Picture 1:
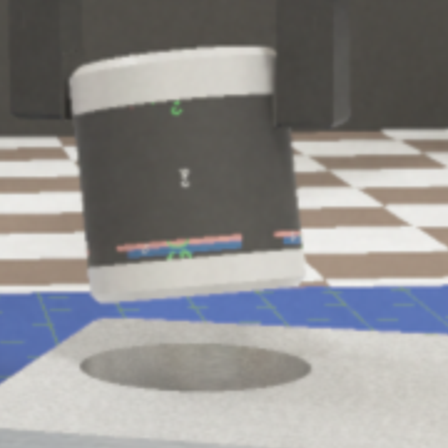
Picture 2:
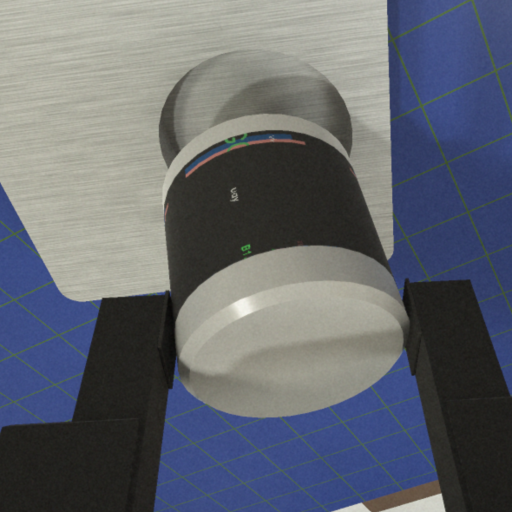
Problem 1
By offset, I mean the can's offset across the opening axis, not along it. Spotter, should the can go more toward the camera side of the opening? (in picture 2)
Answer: Yes
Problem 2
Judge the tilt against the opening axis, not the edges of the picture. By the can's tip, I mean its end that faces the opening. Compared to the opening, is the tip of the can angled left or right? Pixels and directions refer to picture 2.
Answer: Left.
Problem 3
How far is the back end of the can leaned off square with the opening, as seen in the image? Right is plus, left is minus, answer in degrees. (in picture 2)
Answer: 9°
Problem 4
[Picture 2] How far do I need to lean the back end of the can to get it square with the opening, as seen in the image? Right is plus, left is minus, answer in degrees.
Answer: -9°
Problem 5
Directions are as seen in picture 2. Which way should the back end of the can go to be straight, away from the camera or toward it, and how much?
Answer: Toward the camera, 7 degrees.
